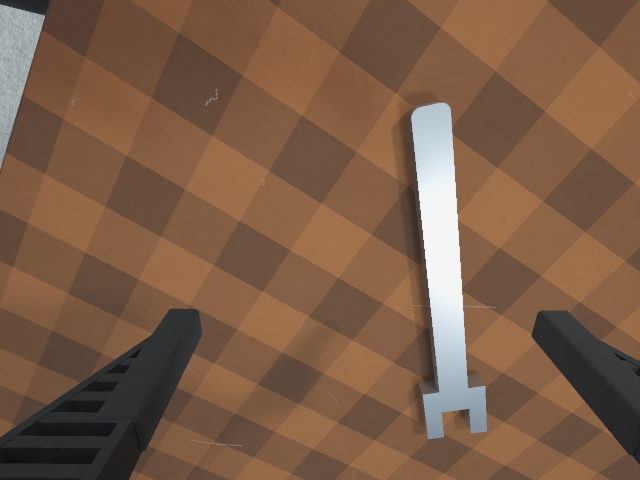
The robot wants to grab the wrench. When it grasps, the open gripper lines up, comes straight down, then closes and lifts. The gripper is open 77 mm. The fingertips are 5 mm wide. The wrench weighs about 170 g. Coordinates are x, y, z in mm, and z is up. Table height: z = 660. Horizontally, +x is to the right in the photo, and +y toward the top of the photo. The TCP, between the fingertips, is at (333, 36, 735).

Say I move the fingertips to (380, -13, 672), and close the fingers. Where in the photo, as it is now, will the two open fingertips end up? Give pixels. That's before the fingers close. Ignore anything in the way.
(363, 329) and (537, 330)

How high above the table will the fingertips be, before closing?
12 mm

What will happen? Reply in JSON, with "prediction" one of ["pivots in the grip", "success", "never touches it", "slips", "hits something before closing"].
{"prediction": "never touches it"}

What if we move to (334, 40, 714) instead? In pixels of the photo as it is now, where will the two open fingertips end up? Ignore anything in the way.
(225, 265) and (501, 266)

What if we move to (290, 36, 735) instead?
(17, 320) and (346, 322)

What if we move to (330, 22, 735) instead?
(197, 368) and (508, 370)

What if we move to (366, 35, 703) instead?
(337, 265) and (584, 265)
